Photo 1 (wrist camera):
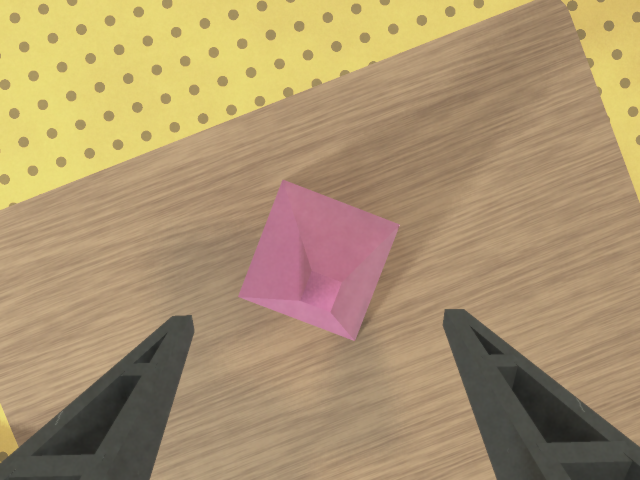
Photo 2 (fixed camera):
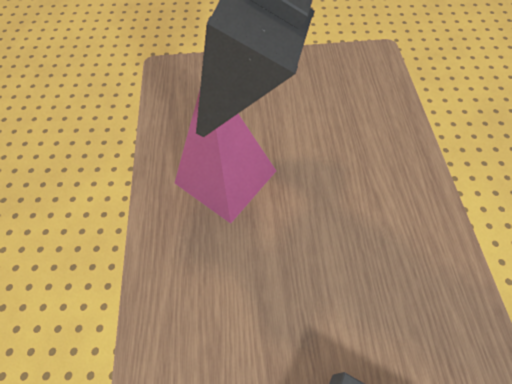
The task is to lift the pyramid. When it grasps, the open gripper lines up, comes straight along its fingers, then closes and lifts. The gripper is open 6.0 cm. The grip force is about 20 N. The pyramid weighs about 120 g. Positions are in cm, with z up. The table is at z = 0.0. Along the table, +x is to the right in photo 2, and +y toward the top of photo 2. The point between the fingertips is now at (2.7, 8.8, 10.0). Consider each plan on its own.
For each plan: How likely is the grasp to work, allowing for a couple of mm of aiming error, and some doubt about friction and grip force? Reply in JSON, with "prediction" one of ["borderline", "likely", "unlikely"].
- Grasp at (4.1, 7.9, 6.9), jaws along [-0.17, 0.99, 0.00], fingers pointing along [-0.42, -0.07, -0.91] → {"prediction": "unlikely"}
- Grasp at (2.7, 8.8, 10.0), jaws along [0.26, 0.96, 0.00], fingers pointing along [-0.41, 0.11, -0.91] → {"prediction": "unlikely"}
